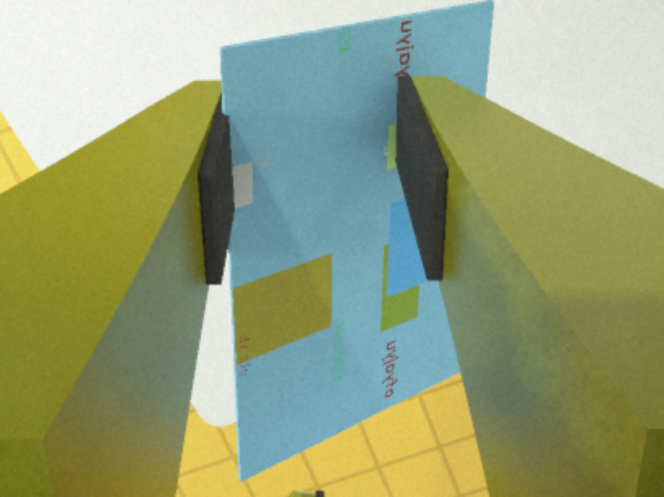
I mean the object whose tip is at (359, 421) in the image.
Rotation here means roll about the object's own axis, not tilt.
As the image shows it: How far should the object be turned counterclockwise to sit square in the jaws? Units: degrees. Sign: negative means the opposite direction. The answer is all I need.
-30
